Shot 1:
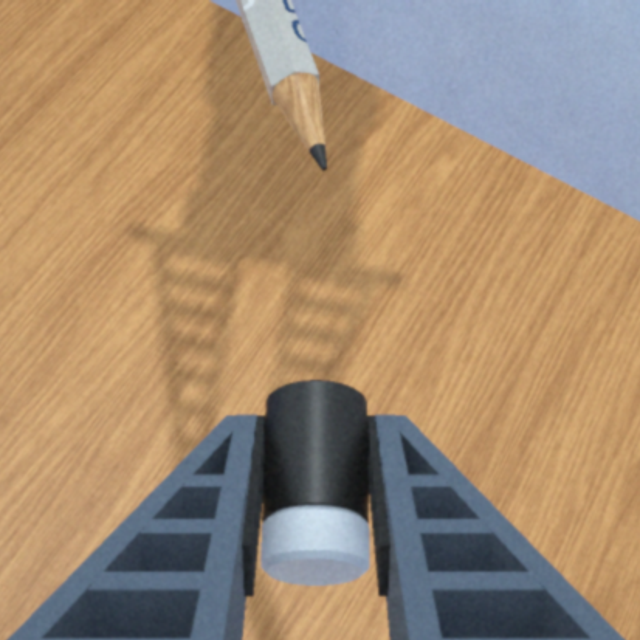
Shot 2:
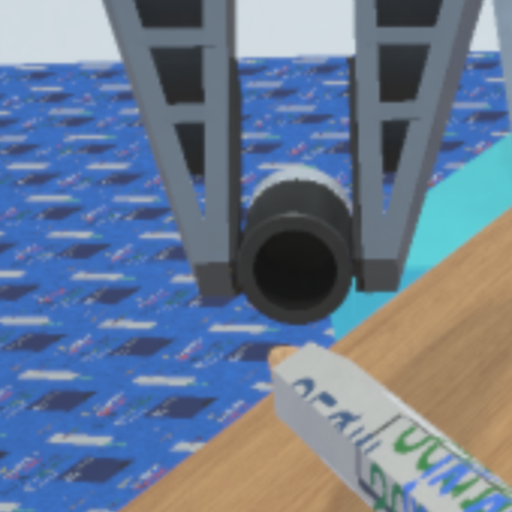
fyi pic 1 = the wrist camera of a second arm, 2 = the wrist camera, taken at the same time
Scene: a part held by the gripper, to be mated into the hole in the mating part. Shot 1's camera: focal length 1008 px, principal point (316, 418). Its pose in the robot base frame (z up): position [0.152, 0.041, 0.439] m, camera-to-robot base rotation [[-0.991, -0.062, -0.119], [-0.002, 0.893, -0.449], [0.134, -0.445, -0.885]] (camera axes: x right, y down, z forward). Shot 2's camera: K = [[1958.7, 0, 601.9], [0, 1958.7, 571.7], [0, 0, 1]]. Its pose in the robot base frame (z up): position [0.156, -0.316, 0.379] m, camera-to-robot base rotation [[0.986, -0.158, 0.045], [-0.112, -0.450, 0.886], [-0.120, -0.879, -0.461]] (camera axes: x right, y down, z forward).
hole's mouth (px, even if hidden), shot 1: (316, 401)
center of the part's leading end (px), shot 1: (324, 169)
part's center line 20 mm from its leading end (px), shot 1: (293, 83)
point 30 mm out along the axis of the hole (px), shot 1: (317, 251)
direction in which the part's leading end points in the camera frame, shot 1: [0.30, 0.90, -0.33]
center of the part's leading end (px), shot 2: (271, 350)
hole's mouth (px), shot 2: (295, 270)
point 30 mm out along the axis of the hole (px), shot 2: (287, 334)
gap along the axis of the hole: 46.0 mm
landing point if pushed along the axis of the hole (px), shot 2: (285, 249)
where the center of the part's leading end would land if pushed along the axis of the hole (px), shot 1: (323, 393)

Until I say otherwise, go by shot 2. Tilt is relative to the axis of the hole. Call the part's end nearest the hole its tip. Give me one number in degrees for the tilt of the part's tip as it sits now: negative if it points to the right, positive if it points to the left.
+16°

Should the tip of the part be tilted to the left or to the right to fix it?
The tip should be tilted to the right.

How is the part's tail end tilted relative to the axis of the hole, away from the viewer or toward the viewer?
toward

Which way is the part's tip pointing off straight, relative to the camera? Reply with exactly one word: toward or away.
away

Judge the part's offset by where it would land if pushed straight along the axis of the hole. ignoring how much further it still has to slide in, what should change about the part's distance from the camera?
make it farther

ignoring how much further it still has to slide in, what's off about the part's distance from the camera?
it's too close

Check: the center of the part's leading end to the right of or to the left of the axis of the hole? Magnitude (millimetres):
left, 1.8 mm

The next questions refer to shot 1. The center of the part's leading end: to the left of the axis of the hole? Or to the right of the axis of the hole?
right
